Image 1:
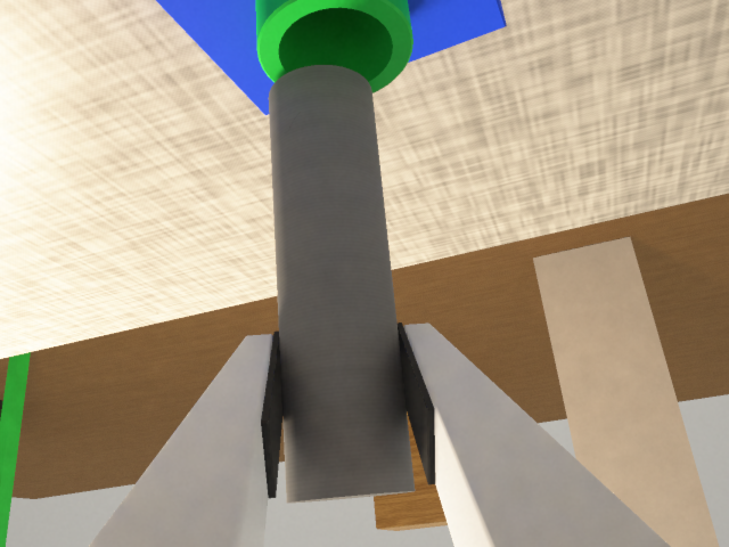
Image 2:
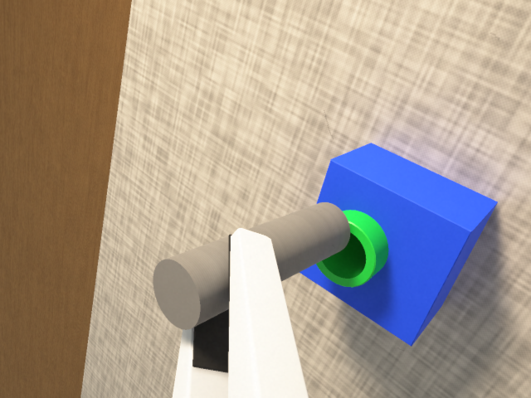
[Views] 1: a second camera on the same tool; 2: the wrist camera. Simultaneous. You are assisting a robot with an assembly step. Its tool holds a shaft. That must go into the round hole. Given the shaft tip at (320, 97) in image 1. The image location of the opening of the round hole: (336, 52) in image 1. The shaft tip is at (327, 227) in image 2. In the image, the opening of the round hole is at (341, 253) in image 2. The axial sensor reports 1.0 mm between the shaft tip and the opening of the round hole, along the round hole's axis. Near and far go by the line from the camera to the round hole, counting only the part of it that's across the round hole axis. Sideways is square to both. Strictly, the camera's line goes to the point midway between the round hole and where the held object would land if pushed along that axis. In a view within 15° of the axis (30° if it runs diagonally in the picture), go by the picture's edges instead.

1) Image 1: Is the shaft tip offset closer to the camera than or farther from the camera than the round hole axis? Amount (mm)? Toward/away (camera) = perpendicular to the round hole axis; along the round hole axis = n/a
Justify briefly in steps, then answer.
Image 1: tip at (320, 97), round hole at (336, 52)
Image 2: tip at (327, 227), round hole at (341, 253)
Let g be the gap along the axis, d the offset away from image 1's camera, and s the offset to the right in image 1
s ≈ -3.3 mm
In image 1 it looks 7.6 mm out along the axis: 0.73 g + 0.68 d + 0.01 s = 7.6
In image 2 it looks -10.4 mm across the axis (down is positive): -1.0 d + 0.07 s = -10.4
Solving: g = 1.0 mm, d = 10.2 mm
=> Farther, 10.2 mm
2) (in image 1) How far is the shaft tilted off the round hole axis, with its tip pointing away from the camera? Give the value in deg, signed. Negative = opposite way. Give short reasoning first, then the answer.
If it were straight, the shaft would be seen about 50° from end-on
It's seen about 55° from end-on
Its rear end leans 55 - 50 = 5° farther from the camera, so its tip points closer to the camera
=> -5
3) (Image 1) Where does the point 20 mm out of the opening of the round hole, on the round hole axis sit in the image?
(344, 149)
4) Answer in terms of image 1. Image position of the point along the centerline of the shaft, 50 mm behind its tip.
(341, 366)
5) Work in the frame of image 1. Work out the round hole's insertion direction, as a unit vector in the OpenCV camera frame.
[-0.09, -0.91, 0.41]
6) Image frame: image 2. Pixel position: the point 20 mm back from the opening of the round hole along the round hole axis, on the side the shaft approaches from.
(312, 274)
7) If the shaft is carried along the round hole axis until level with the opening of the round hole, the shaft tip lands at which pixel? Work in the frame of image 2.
(328, 226)
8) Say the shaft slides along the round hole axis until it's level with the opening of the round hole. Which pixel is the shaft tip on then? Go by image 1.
(320, 93)
